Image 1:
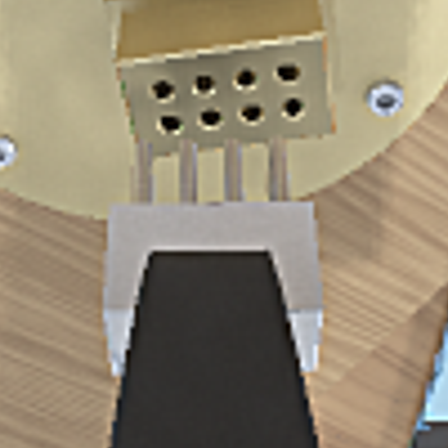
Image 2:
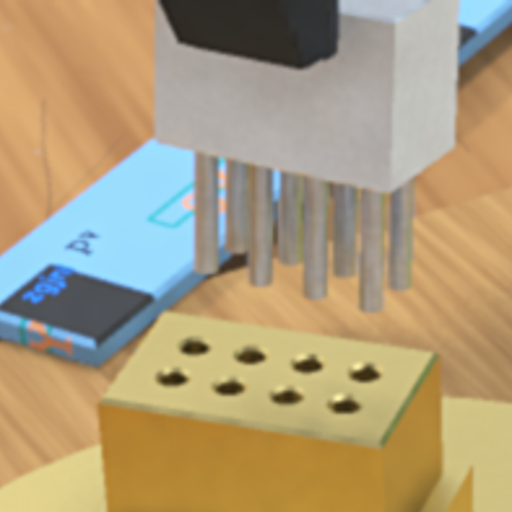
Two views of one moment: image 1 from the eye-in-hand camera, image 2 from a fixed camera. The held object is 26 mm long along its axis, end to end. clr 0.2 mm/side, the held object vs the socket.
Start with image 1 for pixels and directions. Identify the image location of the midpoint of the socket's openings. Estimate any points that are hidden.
(228,100)

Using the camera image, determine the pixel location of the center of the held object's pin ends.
(209,159)

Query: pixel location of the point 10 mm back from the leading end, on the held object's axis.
(211,225)

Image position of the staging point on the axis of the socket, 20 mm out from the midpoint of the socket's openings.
(232,207)

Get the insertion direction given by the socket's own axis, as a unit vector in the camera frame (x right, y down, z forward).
[-0.02, -0.63, 0.78]

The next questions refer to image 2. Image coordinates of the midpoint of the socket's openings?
(269,374)

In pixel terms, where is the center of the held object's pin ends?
(302,278)

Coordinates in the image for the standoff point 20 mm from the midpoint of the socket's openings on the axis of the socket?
(256,163)

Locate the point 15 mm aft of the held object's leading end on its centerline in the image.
(305,105)

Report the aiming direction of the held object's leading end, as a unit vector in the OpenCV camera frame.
[-0.02, 0.86, 0.52]

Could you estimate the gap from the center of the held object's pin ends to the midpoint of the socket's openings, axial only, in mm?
8.6 mm

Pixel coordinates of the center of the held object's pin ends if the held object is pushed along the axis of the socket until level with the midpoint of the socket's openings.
(307,367)

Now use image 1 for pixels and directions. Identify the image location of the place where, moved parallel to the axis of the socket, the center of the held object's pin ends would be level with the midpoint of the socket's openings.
(209,116)

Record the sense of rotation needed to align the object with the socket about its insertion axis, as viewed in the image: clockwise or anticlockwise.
anticlockwise

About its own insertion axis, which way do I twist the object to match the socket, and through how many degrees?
Counterclockwise, through 8 degrees.

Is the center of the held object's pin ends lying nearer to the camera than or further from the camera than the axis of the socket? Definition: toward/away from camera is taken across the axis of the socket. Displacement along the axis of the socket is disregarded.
Further

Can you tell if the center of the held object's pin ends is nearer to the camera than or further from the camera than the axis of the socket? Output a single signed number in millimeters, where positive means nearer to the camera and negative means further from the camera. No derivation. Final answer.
-2.3

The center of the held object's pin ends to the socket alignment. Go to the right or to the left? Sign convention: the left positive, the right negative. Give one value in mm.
-2.4

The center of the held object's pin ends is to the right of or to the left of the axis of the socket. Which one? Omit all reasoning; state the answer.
Left

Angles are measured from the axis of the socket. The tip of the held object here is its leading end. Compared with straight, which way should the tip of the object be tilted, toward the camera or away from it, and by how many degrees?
Away from the camera, 8°

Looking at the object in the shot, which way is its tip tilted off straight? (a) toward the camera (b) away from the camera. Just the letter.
a

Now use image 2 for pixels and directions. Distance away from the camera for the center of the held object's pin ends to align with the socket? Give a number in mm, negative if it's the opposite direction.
-0.9

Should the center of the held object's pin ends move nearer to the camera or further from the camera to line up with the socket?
Nearer
